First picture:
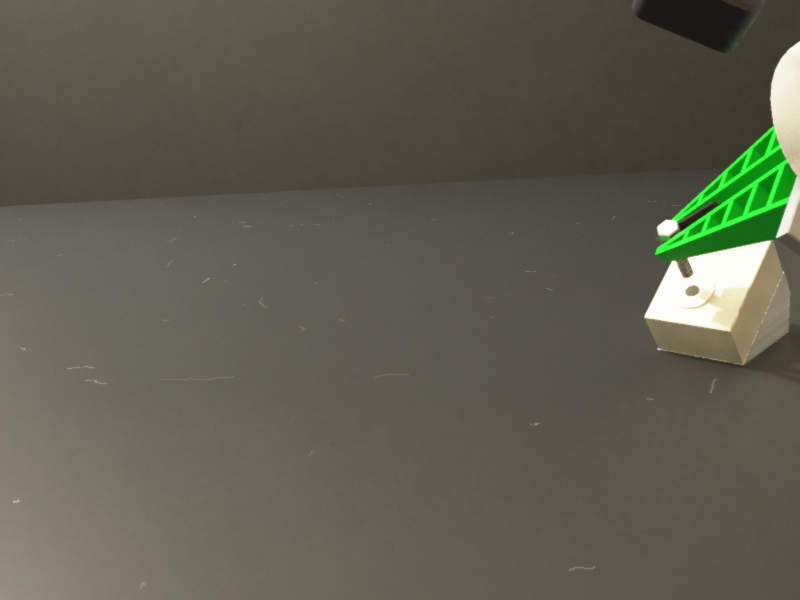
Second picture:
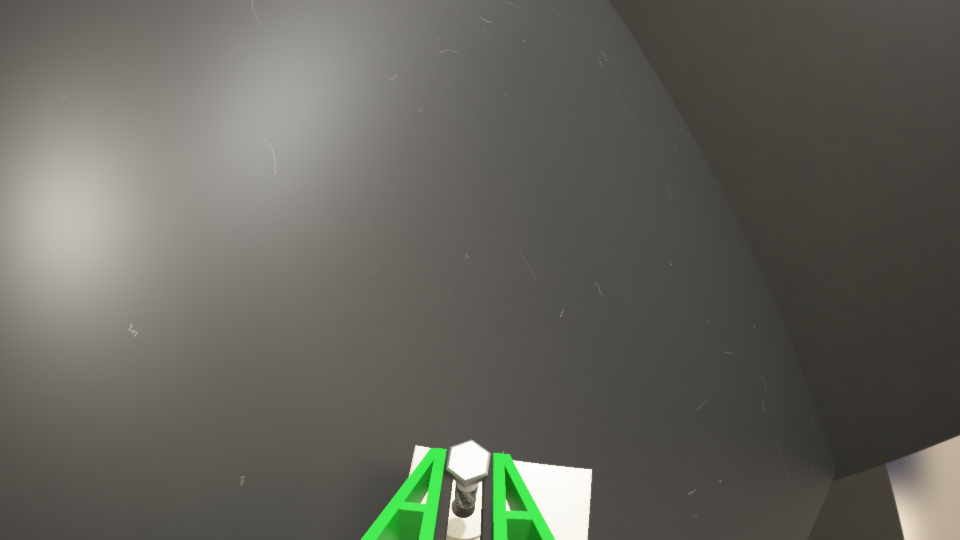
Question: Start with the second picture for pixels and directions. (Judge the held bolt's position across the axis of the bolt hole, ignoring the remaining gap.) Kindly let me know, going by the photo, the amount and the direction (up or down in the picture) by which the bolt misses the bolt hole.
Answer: Down, 1 mm

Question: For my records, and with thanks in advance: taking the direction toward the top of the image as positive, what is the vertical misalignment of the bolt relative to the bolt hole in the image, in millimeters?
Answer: -1 mm

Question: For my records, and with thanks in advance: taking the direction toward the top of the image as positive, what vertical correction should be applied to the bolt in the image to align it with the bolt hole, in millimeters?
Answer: +1 mm
